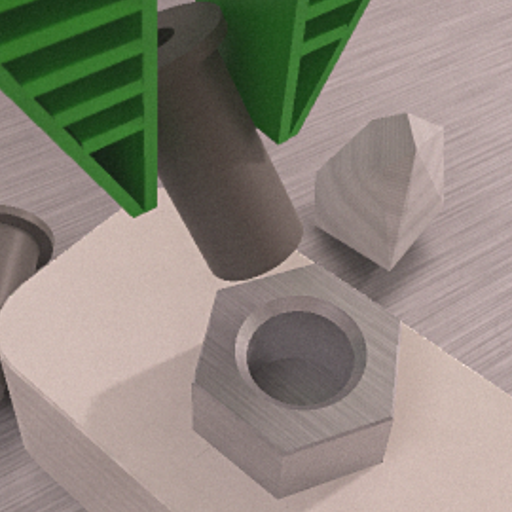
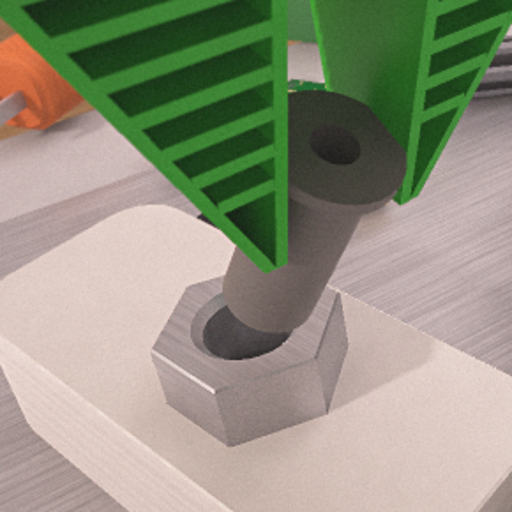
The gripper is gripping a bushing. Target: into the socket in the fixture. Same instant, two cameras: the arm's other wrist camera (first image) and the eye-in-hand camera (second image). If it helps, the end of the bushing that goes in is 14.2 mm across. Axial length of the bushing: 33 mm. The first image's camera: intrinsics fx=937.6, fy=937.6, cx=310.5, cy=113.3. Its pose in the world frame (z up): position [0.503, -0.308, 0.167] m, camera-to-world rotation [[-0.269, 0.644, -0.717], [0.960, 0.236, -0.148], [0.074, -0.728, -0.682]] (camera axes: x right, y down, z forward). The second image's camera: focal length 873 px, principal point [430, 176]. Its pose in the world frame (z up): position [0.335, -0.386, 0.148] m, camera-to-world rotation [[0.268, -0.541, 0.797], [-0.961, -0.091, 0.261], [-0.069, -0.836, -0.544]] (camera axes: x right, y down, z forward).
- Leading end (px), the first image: [255, 245]
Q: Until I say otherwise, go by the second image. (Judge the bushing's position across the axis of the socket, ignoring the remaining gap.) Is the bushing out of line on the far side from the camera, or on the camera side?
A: On the camera side, 10 mm.
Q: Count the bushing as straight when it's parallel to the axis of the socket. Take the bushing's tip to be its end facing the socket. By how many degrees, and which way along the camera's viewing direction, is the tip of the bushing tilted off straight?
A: 21° away from the camera
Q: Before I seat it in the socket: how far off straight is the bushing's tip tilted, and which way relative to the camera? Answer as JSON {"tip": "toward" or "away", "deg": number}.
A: {"tip": "away", "deg": 21}
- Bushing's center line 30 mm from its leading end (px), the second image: [327, 162]
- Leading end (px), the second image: [270, 291]
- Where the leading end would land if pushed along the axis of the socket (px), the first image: [252, 299]
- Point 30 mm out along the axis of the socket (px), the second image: [210, 167]
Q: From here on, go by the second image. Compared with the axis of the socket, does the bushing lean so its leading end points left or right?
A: Left
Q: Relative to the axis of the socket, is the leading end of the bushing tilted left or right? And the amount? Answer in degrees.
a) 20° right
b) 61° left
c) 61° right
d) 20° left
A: d
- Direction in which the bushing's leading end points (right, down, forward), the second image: [-0.37, 0.64, 0.68]
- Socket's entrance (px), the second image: [247, 319]
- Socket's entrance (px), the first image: [301, 349]
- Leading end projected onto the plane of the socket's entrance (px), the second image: [283, 353]
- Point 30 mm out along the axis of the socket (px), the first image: [318, 211]
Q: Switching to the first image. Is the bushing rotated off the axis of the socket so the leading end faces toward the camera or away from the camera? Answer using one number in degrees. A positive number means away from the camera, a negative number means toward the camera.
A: -13
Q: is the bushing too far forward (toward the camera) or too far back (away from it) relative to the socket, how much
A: too far back, 8 mm
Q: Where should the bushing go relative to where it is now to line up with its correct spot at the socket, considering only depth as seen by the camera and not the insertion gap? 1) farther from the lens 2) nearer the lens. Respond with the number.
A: 2
